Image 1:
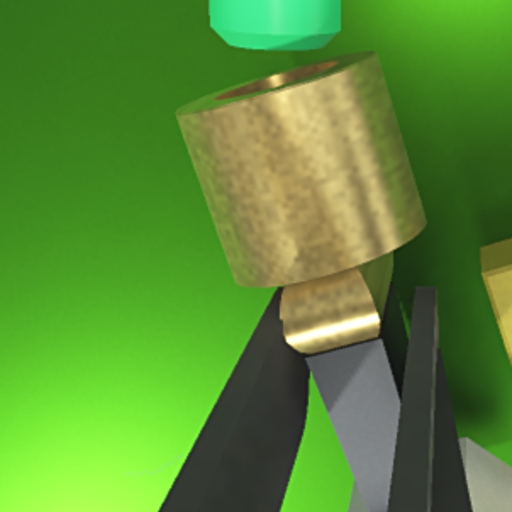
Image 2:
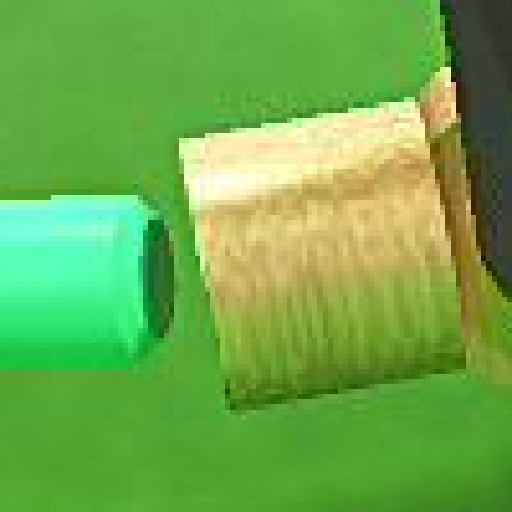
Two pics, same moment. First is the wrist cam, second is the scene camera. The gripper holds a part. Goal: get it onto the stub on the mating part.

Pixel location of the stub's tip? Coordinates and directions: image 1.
[276, 44]
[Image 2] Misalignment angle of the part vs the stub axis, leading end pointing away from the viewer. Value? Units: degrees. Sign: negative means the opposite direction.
-16
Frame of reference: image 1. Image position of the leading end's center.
[276, 80]
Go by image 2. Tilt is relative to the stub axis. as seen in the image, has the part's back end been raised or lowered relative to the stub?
it's been raised.
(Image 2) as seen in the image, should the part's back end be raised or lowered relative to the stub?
it should be lowered.
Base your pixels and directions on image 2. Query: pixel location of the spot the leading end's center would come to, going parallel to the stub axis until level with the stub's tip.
[157, 279]
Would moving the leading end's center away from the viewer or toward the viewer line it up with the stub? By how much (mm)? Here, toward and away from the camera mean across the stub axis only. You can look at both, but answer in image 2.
0.0 mm
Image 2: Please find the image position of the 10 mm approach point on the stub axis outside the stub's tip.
[262, 275]
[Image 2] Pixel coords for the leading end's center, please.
[203, 277]
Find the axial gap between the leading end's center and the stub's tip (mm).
4.4 mm
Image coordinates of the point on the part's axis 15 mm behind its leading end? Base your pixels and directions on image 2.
[362, 248]
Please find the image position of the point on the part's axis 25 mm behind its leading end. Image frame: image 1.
[336, 268]
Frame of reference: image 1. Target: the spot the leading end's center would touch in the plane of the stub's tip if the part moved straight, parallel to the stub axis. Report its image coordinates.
[276, 44]
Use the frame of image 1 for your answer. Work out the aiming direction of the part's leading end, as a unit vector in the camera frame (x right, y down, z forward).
[-0.27, -0.91, -0.31]
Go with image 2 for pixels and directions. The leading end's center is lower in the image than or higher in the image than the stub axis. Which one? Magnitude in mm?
Lower, 0.1 mm
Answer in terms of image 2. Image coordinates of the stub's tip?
[157, 278]
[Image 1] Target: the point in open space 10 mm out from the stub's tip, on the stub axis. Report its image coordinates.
[276, 126]
